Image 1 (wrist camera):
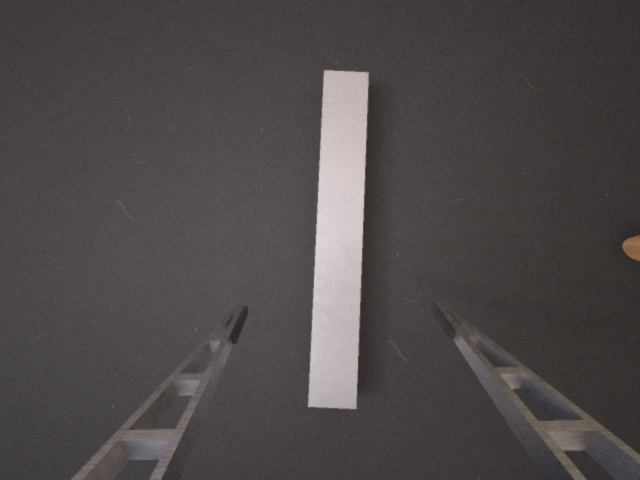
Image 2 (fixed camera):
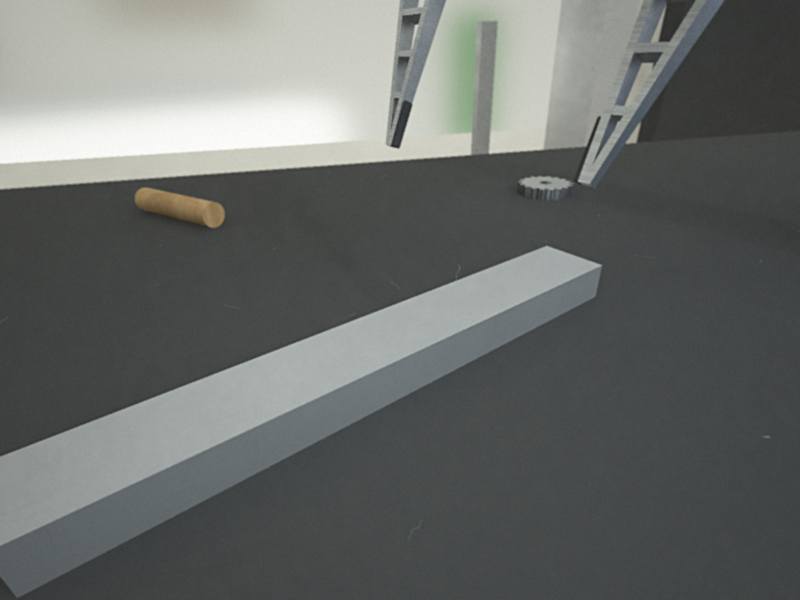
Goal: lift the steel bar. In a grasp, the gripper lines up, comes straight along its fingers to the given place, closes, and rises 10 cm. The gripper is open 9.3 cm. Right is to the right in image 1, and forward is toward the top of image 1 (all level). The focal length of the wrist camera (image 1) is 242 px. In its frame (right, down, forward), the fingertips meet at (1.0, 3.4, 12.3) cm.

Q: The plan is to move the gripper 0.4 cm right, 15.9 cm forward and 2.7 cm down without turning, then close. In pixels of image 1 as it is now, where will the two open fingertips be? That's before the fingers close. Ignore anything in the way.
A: (269, 53) and (411, 51)

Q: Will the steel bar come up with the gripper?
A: No.

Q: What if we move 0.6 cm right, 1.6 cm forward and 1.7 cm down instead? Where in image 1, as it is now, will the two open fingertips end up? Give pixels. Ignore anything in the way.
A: (268, 275) and (426, 272)

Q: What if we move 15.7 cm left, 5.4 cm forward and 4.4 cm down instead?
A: (44, 216) and (177, 214)

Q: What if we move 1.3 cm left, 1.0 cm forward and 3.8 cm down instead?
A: (246, 280) and (384, 278)

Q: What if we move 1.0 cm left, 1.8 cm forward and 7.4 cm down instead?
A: (262, 266) and (376, 264)

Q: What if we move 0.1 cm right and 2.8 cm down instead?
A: (262, 298) and (411, 295)

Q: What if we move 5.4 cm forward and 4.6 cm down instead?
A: (268, 217) and (398, 214)

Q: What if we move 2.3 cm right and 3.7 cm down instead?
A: (299, 296) and (440, 293)
